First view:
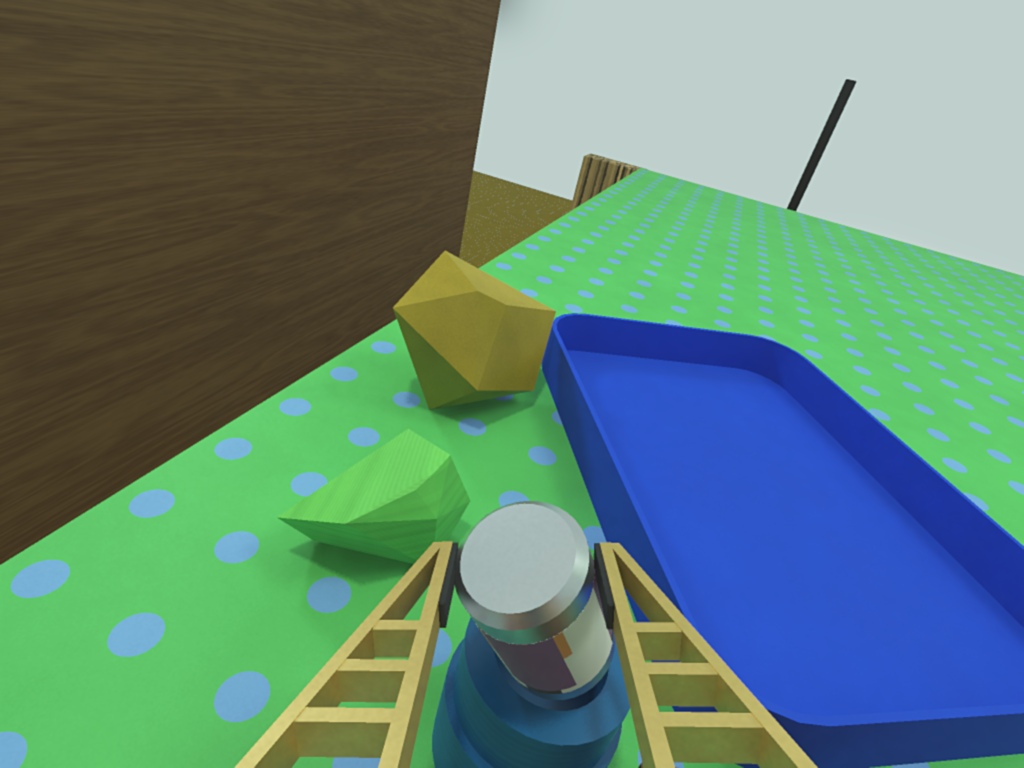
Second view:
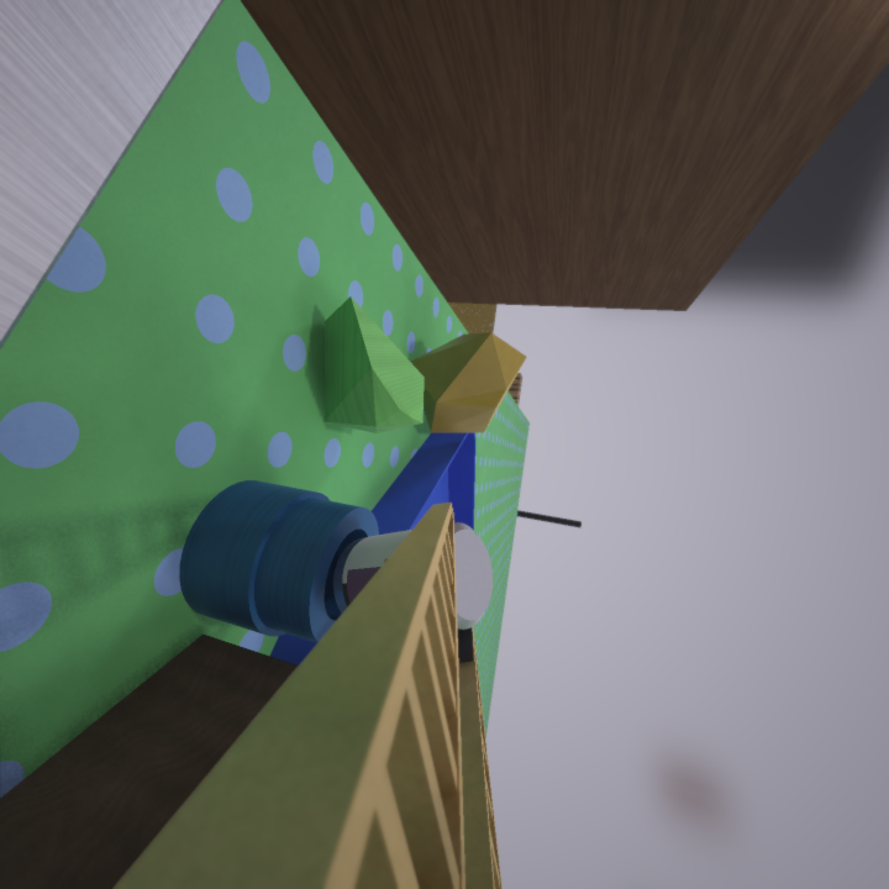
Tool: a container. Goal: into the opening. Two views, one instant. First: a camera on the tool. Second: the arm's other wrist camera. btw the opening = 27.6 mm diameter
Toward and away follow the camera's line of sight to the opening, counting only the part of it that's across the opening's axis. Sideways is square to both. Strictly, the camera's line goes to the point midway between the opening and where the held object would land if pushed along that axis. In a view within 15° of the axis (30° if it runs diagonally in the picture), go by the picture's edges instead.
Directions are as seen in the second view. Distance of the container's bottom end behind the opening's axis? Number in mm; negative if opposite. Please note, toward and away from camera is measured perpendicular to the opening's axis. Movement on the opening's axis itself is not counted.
-0.4
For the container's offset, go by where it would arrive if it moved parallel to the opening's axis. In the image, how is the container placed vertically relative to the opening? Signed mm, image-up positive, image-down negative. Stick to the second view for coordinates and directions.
-1.1 mm
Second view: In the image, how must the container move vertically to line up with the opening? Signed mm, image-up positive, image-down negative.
+1.1 mm
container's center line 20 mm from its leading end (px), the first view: (540, 602)
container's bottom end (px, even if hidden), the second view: (363, 580)
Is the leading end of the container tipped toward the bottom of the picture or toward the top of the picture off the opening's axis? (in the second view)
down
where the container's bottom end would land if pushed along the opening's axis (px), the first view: (554, 655)
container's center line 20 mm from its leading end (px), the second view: (412, 577)
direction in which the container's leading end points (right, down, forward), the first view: [0.26, 0.70, 0.66]
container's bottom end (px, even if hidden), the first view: (560, 641)
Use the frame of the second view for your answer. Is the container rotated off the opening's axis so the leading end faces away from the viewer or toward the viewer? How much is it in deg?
27° away
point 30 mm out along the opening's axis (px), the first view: (586, 565)
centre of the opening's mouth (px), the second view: (349, 573)
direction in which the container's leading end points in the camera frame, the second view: [-0.79, 0.24, 0.57]
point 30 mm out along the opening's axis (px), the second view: (441, 596)
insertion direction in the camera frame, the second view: [-0.95, -0.13, 0.28]
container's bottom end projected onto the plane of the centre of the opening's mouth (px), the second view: (347, 577)
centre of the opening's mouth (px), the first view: (551, 650)
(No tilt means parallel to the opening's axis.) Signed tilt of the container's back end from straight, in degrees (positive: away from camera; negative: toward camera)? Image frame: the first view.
-22°
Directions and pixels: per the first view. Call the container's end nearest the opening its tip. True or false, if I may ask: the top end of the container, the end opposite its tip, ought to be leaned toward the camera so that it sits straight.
False
